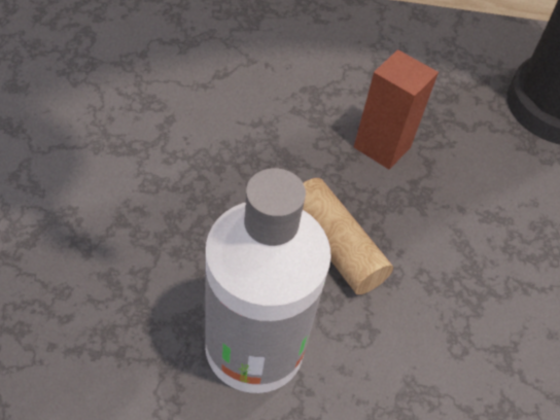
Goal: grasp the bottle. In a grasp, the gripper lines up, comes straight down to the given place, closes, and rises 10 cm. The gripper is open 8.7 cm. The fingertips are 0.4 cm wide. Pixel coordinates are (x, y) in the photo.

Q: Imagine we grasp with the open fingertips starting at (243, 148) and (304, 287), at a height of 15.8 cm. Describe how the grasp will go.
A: It's held firmly, and lifts cleanly.
